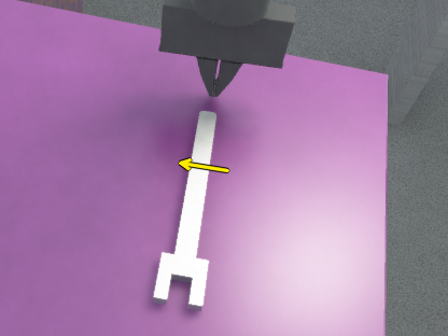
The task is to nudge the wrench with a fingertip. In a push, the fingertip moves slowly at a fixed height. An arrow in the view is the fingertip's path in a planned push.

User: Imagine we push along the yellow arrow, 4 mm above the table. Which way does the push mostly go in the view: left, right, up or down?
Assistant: left

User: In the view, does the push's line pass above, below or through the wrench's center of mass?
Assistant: Above it

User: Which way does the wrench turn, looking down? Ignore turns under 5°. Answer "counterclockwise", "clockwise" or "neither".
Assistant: counterclockwise
